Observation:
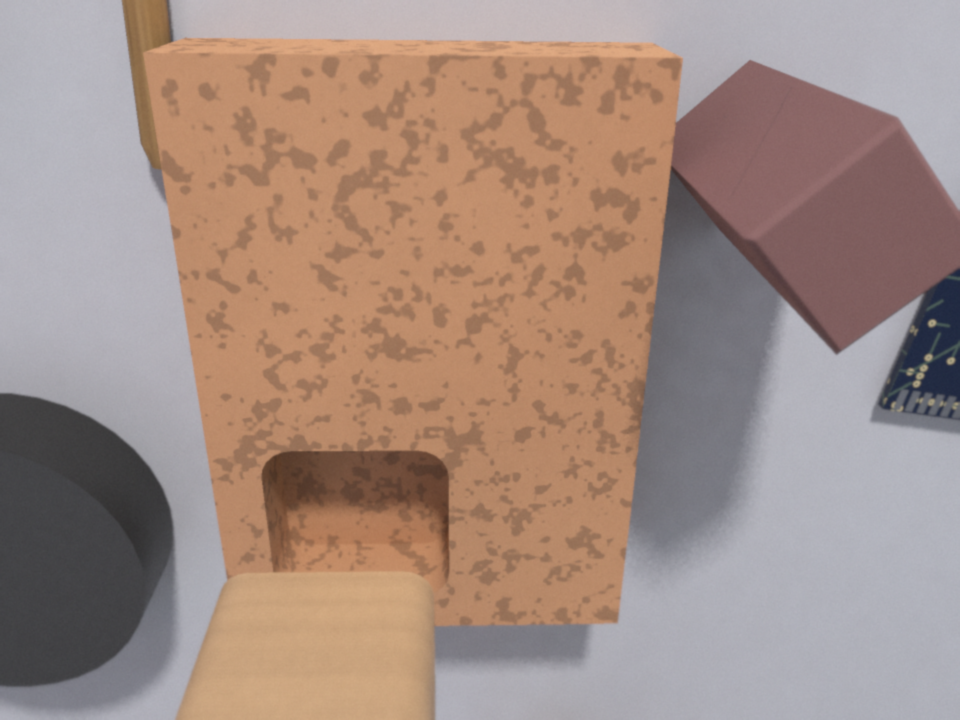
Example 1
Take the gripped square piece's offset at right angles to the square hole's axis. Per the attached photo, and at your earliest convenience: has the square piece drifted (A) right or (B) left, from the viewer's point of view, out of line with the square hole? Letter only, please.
B
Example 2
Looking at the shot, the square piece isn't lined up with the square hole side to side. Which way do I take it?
Right
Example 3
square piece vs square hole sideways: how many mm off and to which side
0.7 mm, left
